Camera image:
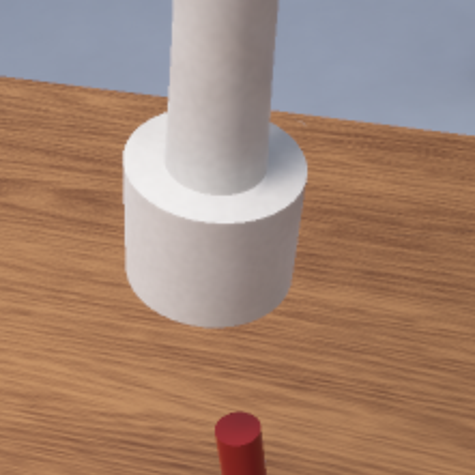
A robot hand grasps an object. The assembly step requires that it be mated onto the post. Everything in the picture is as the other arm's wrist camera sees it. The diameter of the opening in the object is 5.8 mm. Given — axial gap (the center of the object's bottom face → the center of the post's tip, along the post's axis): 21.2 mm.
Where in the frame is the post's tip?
[237, 428]
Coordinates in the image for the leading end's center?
[209, 270]
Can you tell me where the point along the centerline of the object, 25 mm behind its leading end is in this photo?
[223, 34]
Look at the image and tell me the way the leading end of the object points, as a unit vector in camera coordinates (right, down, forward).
[-0.11, 0.58, 0.81]
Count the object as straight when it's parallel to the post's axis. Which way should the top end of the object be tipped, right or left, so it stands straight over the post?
It should be tipped left.
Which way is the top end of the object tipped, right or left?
It's tipped right.
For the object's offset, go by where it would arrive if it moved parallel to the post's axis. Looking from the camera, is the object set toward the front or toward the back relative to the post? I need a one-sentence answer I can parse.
It is set toward the back.
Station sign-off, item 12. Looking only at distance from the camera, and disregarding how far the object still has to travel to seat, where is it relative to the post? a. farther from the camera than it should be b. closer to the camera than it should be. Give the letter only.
a
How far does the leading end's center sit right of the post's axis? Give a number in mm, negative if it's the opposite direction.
-1
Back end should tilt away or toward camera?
away
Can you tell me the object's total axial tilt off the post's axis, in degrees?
10 degrees
